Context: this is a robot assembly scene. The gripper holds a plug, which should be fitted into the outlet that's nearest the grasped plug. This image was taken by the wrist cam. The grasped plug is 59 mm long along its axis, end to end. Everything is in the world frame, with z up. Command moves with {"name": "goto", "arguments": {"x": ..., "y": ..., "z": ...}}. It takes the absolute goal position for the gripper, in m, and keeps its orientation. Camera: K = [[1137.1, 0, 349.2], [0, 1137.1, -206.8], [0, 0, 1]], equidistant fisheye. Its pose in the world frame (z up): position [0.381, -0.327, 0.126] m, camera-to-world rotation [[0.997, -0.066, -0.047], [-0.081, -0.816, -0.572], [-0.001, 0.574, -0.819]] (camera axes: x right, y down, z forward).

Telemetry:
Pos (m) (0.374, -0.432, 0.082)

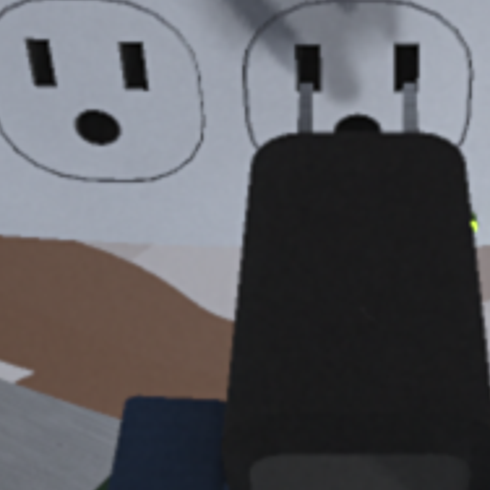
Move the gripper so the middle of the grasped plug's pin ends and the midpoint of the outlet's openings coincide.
{"name": "goto", "arguments": {"x": 0.374, "y": -0.434, "z": 0.075}}
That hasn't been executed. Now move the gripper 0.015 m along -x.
{"name": "goto", "arguments": {"x": 0.359, "y": -0.432, "z": 0.082}}
